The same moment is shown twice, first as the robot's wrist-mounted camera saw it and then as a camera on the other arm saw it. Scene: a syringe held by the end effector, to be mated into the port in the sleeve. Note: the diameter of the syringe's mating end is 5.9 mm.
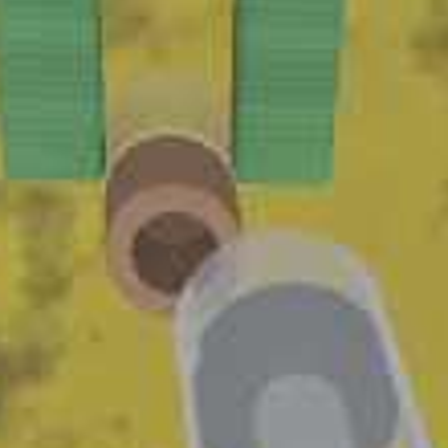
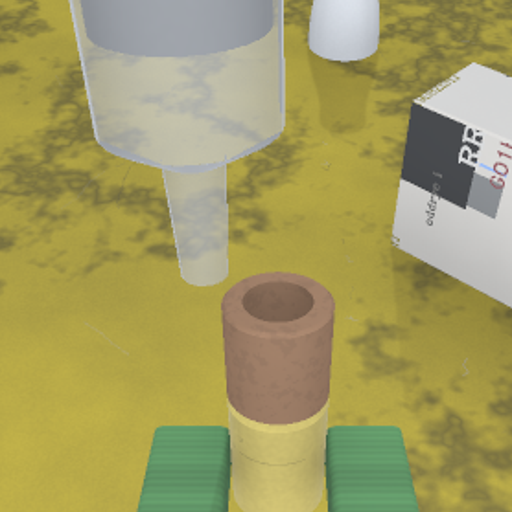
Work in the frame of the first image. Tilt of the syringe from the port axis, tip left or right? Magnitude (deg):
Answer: left, 1°
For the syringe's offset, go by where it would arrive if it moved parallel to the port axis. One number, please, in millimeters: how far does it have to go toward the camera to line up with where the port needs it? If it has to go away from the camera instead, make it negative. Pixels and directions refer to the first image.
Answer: -1.6 mm
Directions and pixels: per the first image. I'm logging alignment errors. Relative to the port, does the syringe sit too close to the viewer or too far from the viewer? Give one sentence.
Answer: It sits too close to the viewer.
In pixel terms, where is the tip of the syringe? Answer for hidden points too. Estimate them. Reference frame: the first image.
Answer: (264, 250)
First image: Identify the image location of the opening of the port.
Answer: (175, 254)
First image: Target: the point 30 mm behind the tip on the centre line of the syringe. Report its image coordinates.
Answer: (301, 427)
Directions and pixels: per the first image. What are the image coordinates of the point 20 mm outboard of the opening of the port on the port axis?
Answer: (183, 357)
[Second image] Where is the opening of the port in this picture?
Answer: (278, 301)
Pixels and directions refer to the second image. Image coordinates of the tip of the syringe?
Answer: (204, 273)
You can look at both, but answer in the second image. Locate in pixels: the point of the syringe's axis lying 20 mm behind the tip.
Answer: (183, 55)
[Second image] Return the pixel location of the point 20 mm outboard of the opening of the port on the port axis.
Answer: (278, 108)
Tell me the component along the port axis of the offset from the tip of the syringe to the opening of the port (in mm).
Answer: 5.0 mm
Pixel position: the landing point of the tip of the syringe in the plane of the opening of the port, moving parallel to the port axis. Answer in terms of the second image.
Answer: (208, 315)
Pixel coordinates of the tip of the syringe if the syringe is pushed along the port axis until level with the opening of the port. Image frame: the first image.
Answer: (260, 227)
